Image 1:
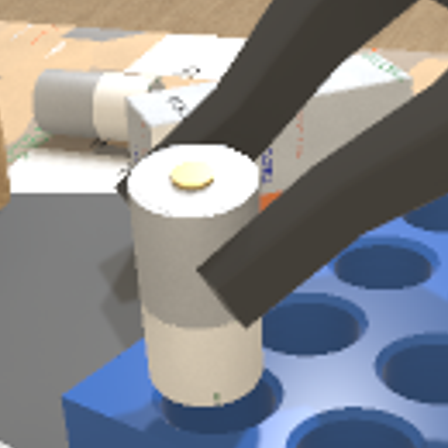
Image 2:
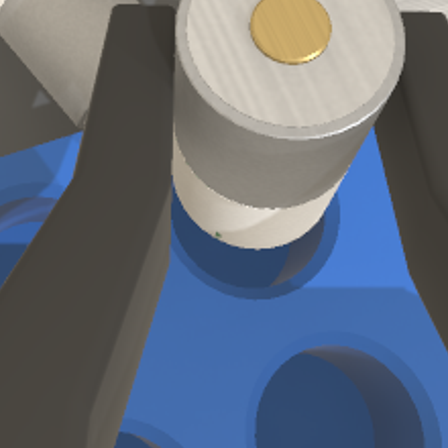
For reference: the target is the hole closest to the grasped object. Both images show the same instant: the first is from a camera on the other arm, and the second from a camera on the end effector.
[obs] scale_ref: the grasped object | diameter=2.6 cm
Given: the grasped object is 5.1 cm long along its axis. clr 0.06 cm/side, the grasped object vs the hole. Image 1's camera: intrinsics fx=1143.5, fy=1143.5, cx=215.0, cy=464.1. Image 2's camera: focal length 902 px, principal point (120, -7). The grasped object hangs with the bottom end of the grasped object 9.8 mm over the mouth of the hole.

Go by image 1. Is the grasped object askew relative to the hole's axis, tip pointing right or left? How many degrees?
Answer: 0°
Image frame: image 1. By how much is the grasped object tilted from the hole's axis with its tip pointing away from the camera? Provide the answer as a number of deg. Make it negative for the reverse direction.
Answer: 9
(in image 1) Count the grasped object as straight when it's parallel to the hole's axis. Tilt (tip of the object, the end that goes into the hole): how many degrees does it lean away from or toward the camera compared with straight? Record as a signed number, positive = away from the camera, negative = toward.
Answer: 9°
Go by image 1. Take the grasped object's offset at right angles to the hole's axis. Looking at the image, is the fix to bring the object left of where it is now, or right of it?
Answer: The fix is to bring it right.
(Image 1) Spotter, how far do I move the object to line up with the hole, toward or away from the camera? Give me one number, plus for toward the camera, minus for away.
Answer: -3.3 mm
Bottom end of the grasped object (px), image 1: (206, 368)
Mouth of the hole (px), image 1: (217, 394)
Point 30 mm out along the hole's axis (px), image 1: (210, 282)
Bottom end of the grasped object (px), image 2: (252, 168)
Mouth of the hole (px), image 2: (250, 203)
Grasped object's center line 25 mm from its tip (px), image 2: (267, 111)
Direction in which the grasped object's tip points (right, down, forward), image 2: [0.04, 0.49, 0.87]
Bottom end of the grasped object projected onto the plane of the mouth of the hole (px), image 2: (239, 182)
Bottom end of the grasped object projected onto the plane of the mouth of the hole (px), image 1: (208, 403)
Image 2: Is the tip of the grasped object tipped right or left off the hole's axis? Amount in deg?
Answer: 7° right
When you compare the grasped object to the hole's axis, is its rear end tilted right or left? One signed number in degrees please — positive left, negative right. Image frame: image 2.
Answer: 7
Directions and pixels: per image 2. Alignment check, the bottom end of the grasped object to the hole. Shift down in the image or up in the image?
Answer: Down
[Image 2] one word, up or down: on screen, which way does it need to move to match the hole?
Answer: down
